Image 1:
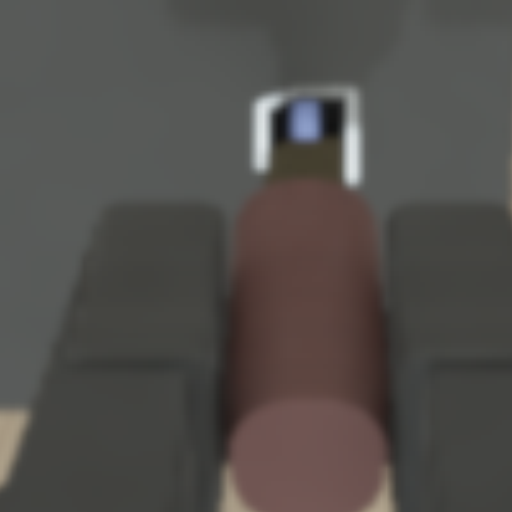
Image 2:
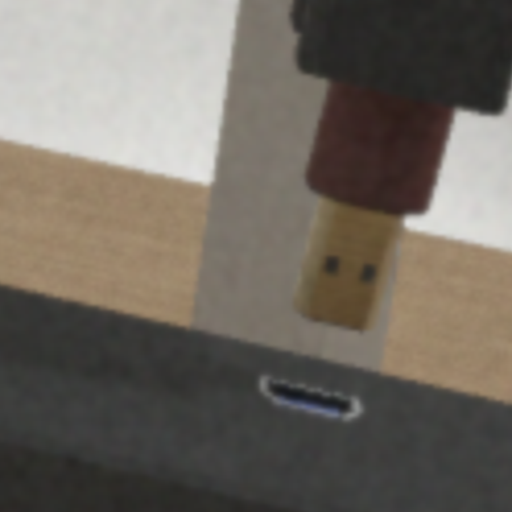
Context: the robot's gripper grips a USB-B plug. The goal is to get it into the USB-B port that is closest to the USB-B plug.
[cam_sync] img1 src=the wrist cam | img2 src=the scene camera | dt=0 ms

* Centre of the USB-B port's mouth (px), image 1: (307, 136)
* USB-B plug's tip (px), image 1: (305, 177)
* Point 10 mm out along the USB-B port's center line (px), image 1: (307, 183)
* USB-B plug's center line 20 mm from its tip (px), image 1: (306, 287)
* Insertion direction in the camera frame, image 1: [0.00, -0.44, 0.90]
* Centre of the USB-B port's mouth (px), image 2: (310, 399)
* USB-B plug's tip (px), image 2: (333, 318)
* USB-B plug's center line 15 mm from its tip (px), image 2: (373, 168)
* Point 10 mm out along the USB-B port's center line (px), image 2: (336, 301)
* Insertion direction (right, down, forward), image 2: [-0.20, 0.94, 0.28]
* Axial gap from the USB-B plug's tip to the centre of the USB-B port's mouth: 8.4 mm
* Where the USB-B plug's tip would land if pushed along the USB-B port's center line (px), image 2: (311, 400)
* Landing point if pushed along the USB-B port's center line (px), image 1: (305, 137)
